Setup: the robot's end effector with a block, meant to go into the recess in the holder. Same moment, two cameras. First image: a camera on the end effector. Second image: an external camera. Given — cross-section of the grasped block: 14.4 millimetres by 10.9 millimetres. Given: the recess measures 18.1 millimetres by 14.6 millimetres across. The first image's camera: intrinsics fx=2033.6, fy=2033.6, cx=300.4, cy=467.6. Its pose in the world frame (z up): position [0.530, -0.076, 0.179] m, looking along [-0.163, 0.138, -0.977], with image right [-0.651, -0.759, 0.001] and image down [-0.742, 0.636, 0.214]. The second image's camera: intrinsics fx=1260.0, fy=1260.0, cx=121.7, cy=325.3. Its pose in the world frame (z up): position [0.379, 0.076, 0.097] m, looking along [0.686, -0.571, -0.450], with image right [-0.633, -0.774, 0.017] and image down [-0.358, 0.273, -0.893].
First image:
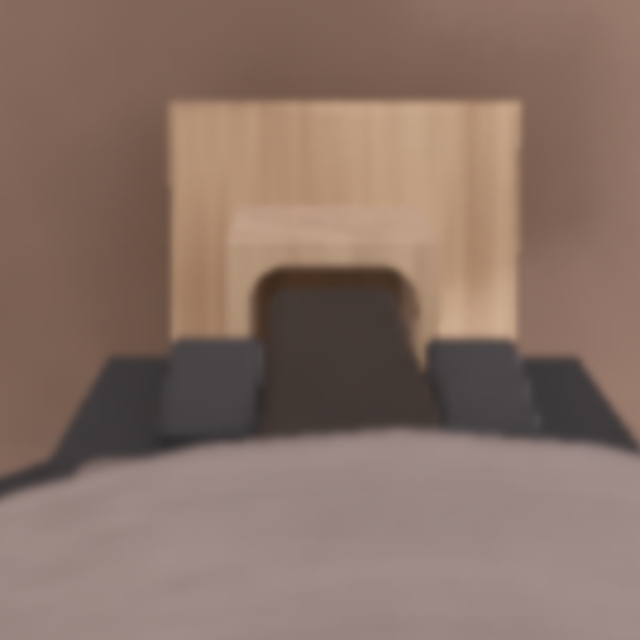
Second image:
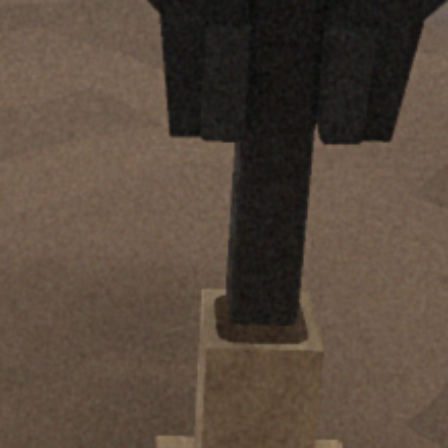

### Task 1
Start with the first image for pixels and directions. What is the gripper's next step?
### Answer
It's lined up and straight, so slide it straight in.
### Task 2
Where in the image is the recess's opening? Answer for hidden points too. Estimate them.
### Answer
[333, 369]
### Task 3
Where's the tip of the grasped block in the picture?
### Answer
[333, 371]
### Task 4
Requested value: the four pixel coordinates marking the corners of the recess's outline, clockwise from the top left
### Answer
[247, 264], [419, 264], [417, 472], [248, 472]
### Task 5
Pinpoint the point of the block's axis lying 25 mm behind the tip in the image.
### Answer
[339, 429]
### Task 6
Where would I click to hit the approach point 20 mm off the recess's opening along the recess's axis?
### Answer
[337, 413]
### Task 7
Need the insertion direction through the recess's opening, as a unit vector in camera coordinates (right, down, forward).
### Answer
[0.00, -0.21, 0.98]
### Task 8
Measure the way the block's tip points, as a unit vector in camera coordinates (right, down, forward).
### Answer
[0.00, -0.21, 0.98]
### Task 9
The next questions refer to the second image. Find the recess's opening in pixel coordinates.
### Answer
[260, 318]
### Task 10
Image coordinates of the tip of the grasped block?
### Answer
[260, 306]
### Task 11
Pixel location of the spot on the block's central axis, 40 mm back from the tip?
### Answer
[278, 63]
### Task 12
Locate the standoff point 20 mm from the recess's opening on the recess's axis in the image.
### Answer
[268, 203]
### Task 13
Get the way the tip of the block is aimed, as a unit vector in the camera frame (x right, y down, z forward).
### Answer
[-0.02, 0.89, 0.45]
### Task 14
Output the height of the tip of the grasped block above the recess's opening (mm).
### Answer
2 mm
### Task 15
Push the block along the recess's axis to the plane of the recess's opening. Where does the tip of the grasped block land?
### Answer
[259, 317]
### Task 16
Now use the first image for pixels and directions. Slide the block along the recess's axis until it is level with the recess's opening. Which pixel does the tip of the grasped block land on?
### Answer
[333, 367]
